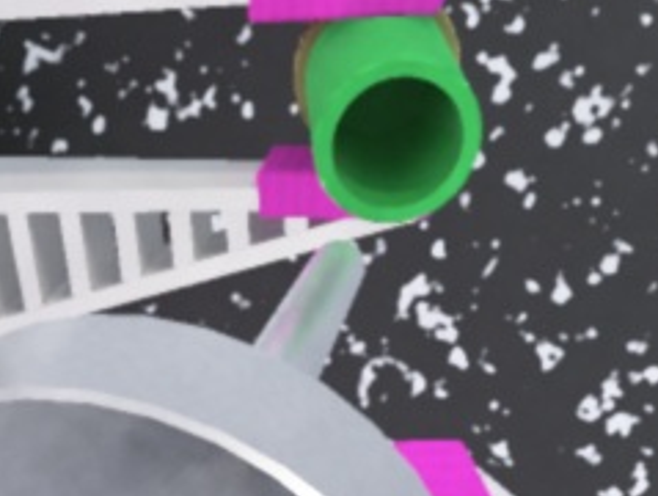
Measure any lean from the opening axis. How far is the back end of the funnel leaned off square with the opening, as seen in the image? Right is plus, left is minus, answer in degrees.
-14°
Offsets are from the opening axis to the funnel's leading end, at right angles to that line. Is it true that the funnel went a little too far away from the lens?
Yes
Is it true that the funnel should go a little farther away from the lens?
No
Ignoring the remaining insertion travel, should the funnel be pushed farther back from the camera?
No.
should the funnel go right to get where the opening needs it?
yes
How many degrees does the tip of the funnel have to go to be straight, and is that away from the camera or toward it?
5°, toward the camera
